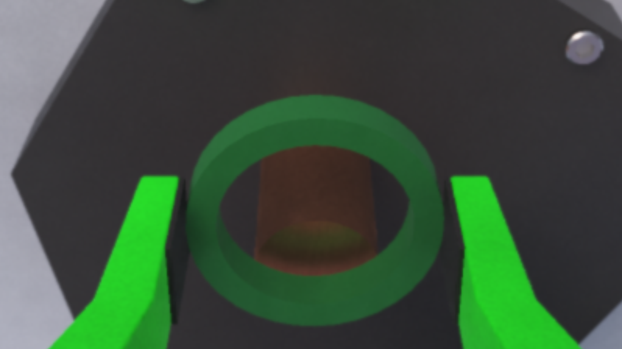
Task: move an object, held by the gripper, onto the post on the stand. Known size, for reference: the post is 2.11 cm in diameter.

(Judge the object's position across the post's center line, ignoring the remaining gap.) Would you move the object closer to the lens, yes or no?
No
